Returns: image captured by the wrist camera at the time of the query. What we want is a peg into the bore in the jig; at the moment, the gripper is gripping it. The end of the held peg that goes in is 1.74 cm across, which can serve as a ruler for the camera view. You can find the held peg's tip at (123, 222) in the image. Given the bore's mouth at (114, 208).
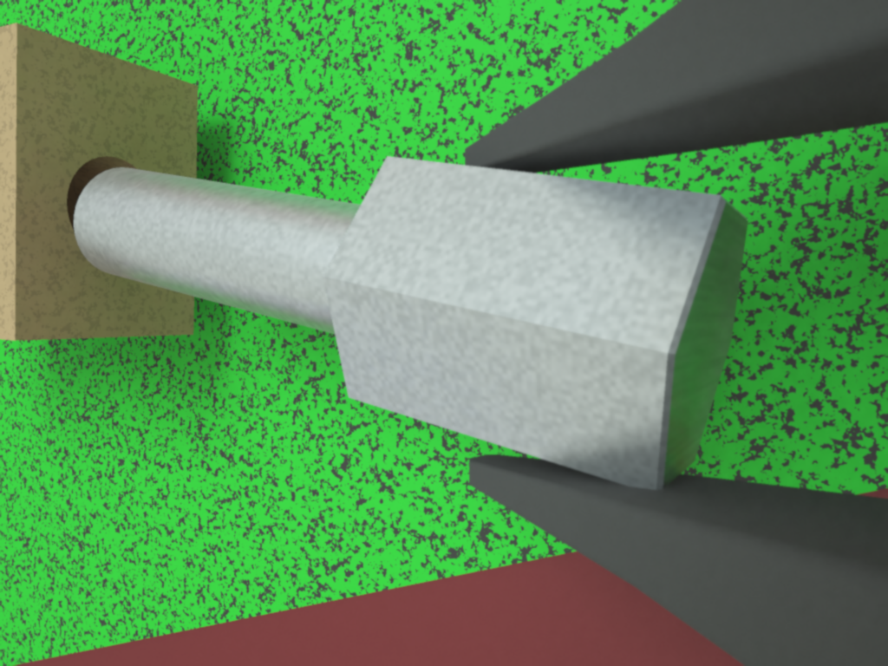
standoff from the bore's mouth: 8.6 mm

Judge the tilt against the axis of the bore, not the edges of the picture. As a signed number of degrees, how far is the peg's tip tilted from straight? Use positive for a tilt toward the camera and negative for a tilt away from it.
-2°
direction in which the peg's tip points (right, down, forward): [-0.86, -0.21, 0.47]
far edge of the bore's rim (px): (155, 207)
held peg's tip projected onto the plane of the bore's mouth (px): (89, 223)
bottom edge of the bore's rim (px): (120, 259)
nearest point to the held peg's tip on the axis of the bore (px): (148, 206)

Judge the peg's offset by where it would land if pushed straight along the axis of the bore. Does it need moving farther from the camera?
Yes.

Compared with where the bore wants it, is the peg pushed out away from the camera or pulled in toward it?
Pulled in

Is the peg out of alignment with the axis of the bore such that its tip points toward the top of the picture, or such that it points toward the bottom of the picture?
up
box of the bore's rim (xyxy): [67, 156, 155, 259]
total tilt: 9 deg
